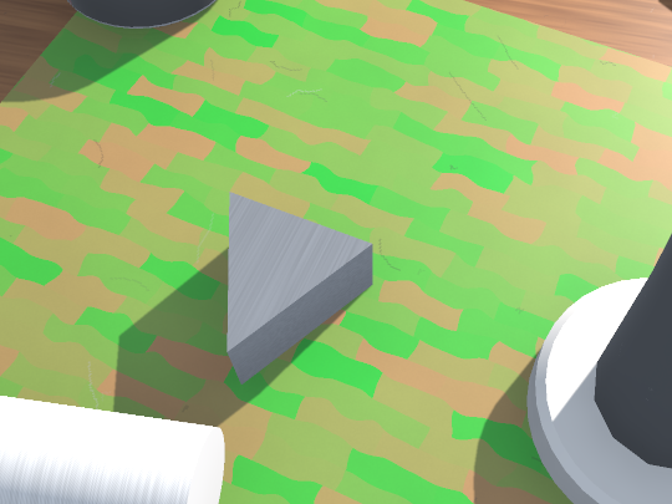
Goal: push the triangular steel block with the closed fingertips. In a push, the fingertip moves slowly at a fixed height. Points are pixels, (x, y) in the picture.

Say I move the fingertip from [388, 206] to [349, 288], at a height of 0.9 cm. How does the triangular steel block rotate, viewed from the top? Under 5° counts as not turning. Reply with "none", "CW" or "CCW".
CW
